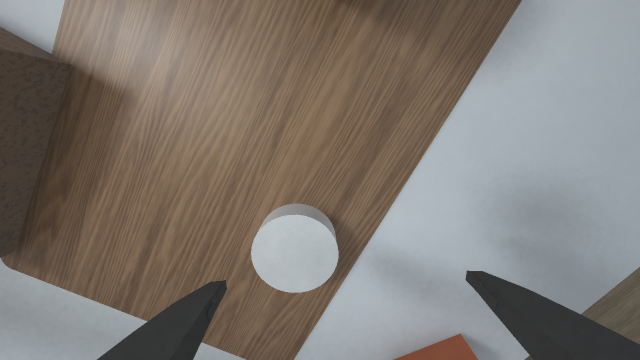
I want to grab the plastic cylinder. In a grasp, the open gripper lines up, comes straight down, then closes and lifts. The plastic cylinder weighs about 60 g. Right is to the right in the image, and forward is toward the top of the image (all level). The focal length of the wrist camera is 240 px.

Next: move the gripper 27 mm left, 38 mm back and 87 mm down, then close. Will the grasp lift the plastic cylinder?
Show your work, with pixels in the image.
Open fingertips: (237, 252) and (355, 248)
Their height above the table: 8 mm
Way in: clear.
The fingers overlap it by 15 mm from their tips.
Width at the pads: 60 mm
Once gripped, the pads press on it about 5° from head-on.
Weight: about 60 g
Center of mass: (296, 247), 5 mm horizontally from the middle of where it's gripped
The pads can hold that.
Answer: Yes

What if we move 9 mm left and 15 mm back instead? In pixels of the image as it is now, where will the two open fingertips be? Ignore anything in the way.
(207, 317) and (438, 308)

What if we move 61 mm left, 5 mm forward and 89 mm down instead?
(184, 199) and (309, 194)
